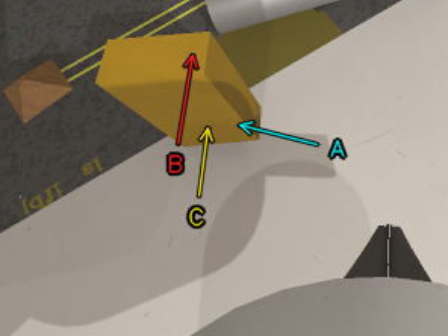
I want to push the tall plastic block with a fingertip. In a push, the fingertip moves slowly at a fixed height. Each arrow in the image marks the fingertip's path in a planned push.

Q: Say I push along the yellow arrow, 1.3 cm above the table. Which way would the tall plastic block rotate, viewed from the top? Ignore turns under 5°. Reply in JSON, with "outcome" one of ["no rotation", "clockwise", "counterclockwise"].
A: {"outcome": "clockwise"}
